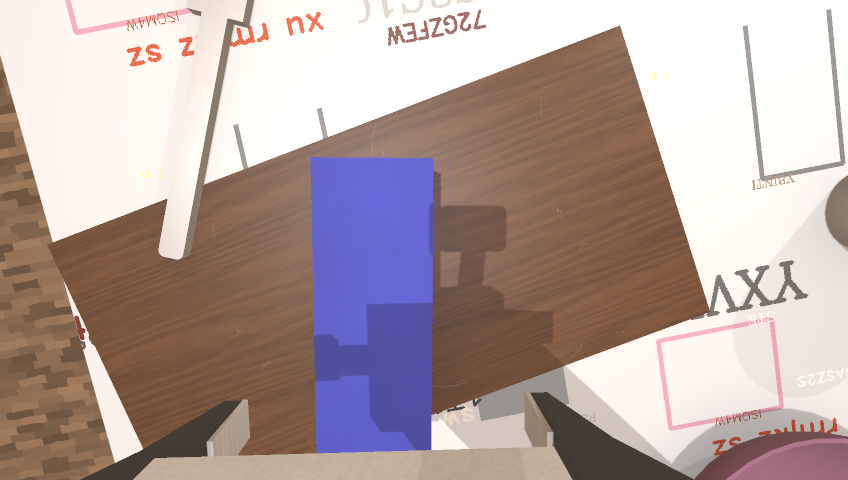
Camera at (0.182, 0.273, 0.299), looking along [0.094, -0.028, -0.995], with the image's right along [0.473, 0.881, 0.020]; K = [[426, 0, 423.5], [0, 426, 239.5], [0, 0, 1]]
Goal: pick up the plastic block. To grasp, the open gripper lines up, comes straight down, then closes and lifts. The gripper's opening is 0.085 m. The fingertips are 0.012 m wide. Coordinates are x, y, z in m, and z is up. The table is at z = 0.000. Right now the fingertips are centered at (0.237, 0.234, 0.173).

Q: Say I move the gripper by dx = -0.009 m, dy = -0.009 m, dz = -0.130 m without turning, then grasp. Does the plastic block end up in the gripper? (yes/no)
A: yes

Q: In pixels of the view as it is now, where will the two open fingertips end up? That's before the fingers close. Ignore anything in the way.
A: (311, 302) and (450, 299)

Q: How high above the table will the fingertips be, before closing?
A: 0.043 m

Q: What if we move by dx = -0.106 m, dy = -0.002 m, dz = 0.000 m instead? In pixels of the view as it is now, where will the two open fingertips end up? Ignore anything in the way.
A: (54, 110) and (353, 106)

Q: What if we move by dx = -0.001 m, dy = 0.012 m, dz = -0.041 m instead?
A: (314, 349) and (524, 344)

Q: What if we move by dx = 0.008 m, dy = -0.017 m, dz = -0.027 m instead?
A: (248, 420) and (476, 414)

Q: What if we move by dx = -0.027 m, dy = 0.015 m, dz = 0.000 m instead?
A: (246, 320) and (527, 314)
